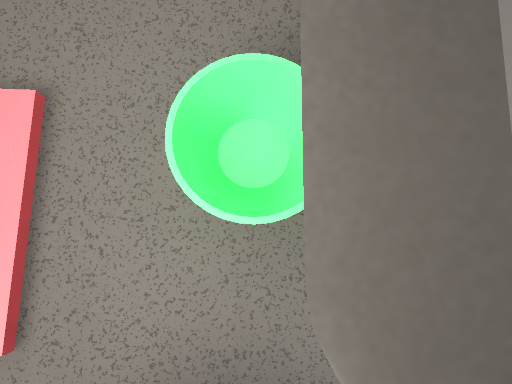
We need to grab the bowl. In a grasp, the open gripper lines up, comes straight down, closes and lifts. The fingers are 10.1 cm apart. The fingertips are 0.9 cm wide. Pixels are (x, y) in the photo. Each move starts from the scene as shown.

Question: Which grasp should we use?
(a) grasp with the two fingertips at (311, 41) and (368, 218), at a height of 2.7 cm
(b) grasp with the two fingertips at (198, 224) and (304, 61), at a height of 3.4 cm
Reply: (b)
